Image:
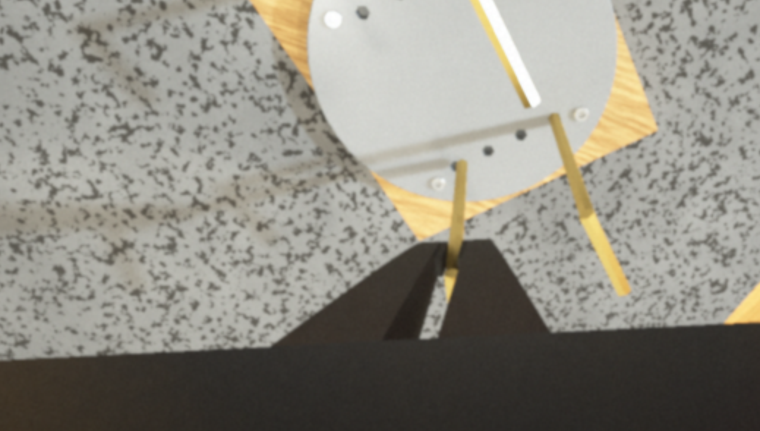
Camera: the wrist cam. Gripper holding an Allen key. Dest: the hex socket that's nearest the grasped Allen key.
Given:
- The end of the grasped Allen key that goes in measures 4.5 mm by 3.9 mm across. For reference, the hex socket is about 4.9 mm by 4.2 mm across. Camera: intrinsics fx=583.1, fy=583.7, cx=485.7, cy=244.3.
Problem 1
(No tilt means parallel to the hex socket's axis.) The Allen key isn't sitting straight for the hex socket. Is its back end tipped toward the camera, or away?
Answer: Toward
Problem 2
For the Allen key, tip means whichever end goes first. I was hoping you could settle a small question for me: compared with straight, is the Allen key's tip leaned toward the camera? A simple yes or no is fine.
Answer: No
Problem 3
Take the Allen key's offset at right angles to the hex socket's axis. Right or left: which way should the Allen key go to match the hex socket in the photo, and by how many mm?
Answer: Left, 2.3 mm
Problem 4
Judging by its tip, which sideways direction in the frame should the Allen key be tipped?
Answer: Left
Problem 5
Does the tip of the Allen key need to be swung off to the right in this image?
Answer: No.
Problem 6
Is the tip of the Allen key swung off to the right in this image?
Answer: Yes.
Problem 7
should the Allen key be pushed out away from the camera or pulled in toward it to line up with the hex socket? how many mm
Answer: pushed out away from the camera, 3.1 mm
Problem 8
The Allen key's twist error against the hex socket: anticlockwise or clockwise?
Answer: The twist error is clockwise.
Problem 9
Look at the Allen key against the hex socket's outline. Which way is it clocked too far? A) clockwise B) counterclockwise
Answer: A
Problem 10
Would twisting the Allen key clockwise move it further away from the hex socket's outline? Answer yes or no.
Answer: Yes
